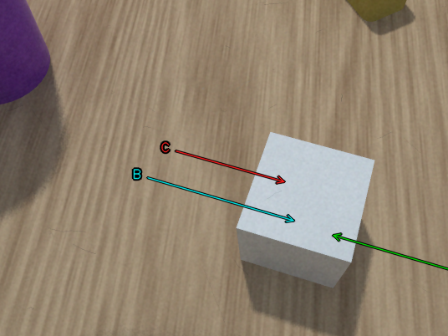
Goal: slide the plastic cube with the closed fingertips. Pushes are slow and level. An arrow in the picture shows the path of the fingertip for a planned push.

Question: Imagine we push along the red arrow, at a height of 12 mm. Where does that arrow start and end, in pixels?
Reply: From (175, 151) to (284, 181)

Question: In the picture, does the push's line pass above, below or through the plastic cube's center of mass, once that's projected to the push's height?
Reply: Above it

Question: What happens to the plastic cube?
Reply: It slides, and turns clockwise by about 20° (seen from above).
